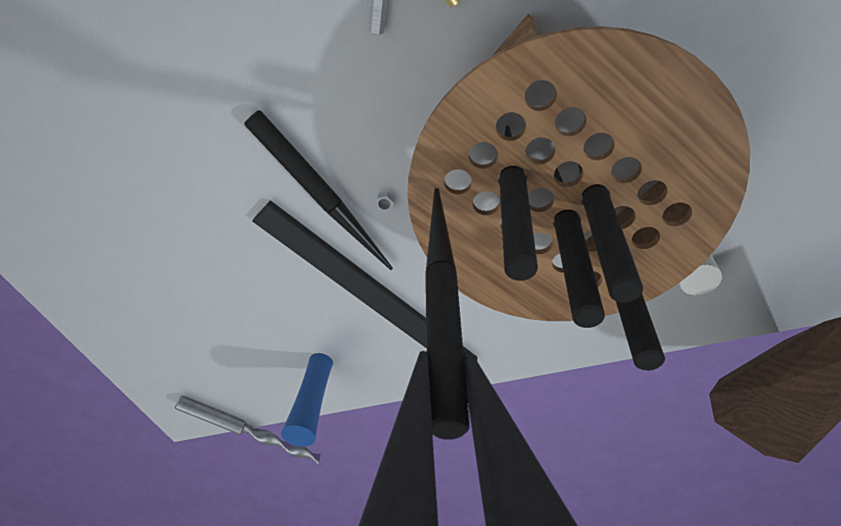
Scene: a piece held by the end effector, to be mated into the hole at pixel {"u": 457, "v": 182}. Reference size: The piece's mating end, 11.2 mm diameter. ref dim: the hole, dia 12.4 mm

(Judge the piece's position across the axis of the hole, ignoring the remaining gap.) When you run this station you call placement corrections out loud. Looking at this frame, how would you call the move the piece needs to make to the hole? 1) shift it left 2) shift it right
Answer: 2

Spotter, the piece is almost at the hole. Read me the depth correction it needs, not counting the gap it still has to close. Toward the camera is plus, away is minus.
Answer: +2 mm

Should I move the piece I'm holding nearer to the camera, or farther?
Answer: I should move it nearer.

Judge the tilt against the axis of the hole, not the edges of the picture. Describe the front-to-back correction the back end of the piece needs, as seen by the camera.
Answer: Leaning toward the camera

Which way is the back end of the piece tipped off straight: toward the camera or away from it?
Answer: The back end is tipped away from the camera.

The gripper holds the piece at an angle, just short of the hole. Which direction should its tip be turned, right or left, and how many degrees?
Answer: Right, 5.5 degrees

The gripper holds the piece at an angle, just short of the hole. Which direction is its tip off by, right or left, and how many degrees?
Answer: Left, 5.5 degrees
